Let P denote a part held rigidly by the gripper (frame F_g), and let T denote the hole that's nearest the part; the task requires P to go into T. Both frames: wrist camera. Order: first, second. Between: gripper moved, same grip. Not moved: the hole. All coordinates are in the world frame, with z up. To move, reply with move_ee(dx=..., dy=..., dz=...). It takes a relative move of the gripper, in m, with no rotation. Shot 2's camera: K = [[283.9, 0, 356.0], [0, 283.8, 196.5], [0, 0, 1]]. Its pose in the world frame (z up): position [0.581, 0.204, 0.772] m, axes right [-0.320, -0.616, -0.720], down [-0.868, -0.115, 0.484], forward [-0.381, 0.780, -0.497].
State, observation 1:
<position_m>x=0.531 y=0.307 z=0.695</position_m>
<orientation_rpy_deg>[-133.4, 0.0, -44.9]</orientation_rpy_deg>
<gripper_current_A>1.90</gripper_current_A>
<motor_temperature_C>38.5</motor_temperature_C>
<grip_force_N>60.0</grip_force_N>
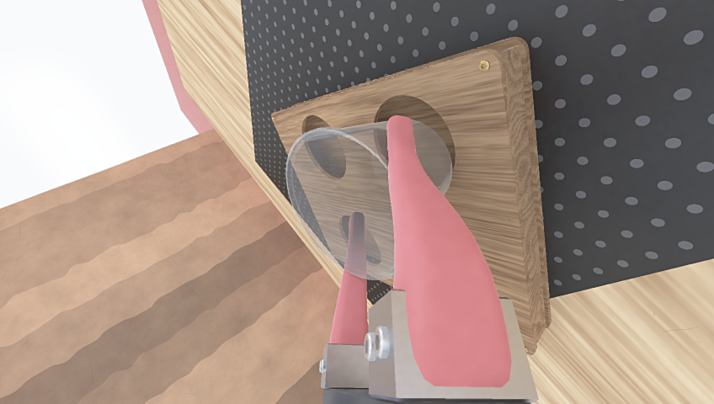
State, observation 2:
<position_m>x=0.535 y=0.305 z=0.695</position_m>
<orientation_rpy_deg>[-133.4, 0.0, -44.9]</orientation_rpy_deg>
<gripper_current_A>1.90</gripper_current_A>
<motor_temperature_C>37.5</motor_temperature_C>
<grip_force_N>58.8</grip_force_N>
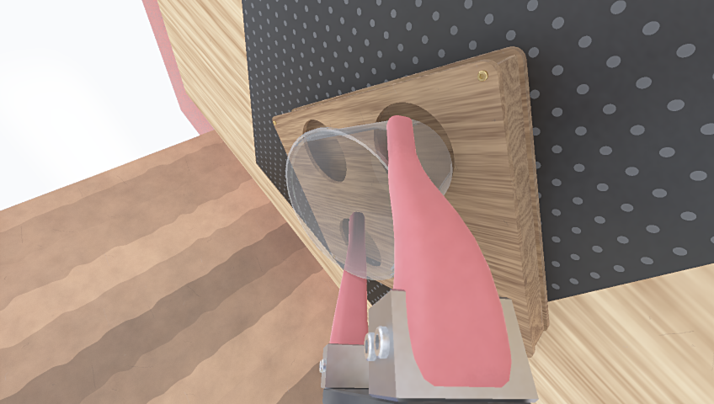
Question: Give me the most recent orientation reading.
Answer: [-133.4, 0.0, -44.9]
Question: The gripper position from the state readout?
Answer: x=0.535 y=0.305 z=0.695
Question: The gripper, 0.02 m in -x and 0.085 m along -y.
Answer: move_ee(dx=-0.020, dy=-0.085, dz=0.000)
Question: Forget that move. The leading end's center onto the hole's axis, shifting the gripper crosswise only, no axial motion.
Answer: move_ee(dx=0.004, dy=0.004, dz=0.000)
